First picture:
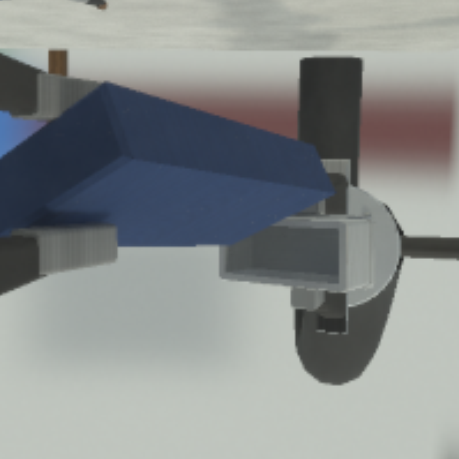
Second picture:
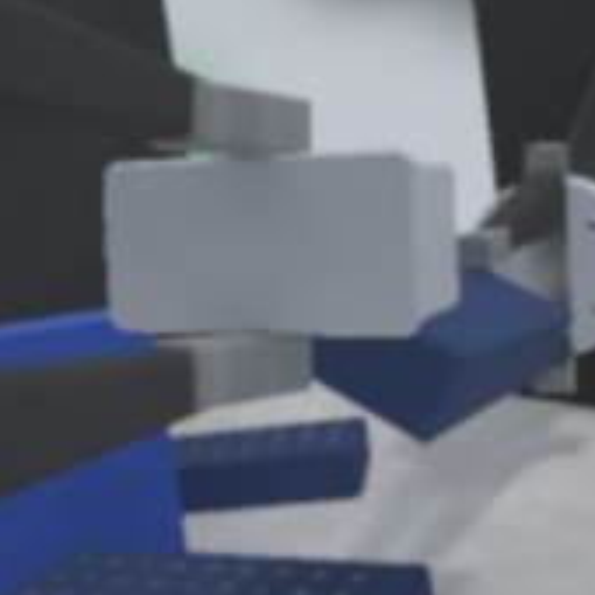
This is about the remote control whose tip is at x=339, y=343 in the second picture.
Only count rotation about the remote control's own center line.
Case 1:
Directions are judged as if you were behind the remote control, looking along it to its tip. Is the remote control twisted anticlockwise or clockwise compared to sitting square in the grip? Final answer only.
anticlockwise
